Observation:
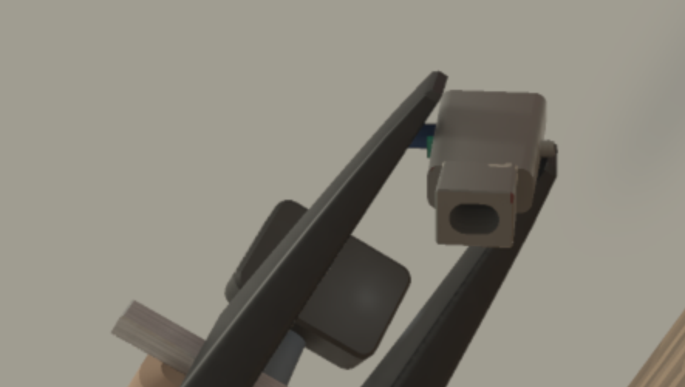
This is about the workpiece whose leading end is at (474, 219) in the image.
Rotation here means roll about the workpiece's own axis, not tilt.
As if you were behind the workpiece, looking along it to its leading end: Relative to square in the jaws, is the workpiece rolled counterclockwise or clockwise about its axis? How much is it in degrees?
32° clockwise
